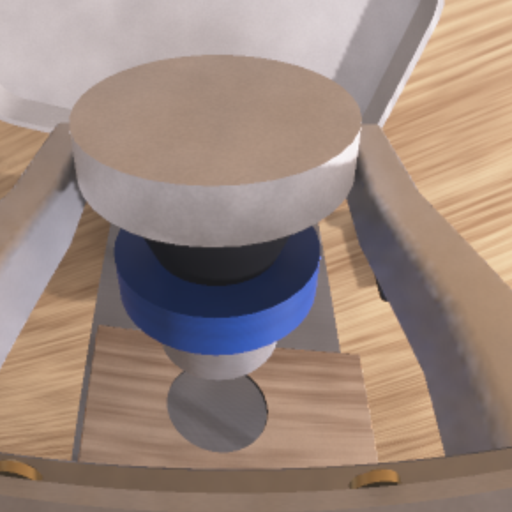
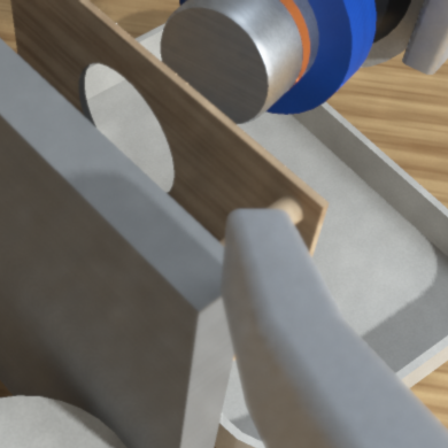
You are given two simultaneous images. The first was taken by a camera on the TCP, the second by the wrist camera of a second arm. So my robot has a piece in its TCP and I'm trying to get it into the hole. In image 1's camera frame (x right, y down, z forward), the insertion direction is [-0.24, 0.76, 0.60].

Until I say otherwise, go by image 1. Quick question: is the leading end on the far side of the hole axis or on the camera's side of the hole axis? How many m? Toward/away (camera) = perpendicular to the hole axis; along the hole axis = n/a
0.0034 m to the far side
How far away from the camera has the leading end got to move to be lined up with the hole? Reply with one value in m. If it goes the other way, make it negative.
-0.0034
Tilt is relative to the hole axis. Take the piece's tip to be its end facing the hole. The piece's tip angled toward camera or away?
toward
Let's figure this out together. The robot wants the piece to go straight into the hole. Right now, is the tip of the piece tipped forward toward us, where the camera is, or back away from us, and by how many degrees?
Forward toward us, 3 degrees.
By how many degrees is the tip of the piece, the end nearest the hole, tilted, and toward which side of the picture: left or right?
15° to the right
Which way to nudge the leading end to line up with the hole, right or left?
Right
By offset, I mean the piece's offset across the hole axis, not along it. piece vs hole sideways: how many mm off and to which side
7.6 mm, left
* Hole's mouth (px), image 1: (218,405)
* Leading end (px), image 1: (218,336)
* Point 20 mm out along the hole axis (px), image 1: (233,374)
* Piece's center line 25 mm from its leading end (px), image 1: (217,267)
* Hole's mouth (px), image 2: (130,128)
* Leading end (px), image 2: (212,68)
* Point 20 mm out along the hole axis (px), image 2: (201,83)
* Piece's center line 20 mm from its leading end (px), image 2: (258,28)
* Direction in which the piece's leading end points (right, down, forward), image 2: [-0.61, 0.59, -0.52]
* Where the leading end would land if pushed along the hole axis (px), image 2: (113,130)
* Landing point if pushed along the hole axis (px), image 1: (199,387)
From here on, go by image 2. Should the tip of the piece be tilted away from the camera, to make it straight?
Yes
